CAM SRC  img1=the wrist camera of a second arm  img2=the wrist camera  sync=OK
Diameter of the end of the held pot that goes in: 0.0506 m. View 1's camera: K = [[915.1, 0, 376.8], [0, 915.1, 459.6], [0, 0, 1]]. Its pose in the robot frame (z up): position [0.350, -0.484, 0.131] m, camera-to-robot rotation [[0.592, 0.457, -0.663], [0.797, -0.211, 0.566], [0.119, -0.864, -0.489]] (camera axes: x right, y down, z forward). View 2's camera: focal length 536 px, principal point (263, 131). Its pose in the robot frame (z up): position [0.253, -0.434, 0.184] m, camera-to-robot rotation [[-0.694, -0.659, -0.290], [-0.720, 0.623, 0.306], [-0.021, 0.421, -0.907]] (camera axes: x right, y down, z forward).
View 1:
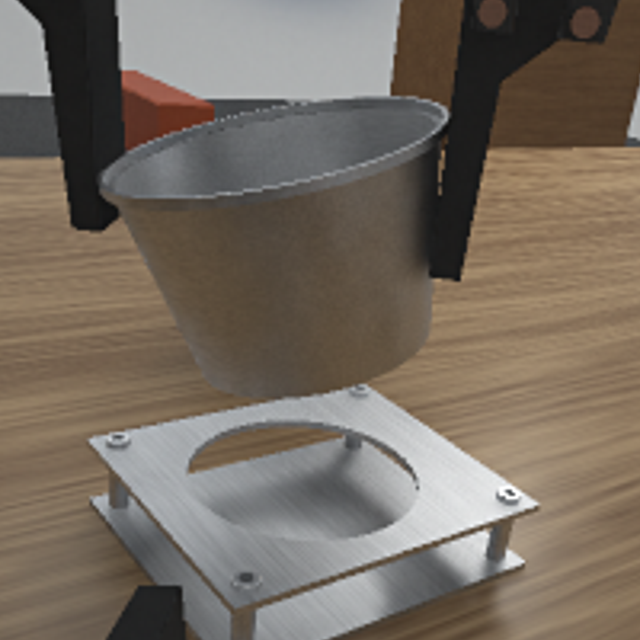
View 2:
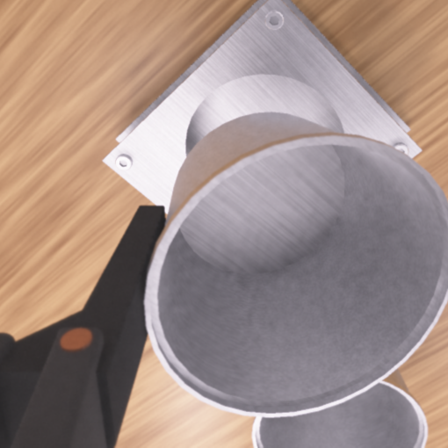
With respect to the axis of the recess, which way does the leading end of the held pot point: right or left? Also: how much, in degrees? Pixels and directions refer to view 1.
16° right
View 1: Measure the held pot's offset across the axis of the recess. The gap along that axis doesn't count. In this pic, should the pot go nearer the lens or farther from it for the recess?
Farther
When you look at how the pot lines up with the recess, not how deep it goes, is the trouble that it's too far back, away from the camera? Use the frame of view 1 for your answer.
No
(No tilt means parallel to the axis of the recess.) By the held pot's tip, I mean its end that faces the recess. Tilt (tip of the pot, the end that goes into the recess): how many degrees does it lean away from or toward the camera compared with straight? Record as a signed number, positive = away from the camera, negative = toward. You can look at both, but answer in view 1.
2°
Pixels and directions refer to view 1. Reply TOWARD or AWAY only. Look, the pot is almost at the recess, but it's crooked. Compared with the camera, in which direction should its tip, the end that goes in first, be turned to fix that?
TOWARD
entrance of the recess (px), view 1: (304, 474)
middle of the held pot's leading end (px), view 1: (315, 341)
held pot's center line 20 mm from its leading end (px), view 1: (296, 253)
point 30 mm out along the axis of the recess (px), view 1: (315, 359)
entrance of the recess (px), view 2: (265, 150)
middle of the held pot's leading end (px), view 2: (262, 197)
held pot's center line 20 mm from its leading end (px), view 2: (282, 233)
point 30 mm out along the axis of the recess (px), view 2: (263, 197)
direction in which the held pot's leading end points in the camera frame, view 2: [-0.24, -0.34, 0.91]
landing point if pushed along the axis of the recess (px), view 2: (264, 142)
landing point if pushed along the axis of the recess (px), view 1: (302, 481)
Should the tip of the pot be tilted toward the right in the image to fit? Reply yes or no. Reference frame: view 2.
yes
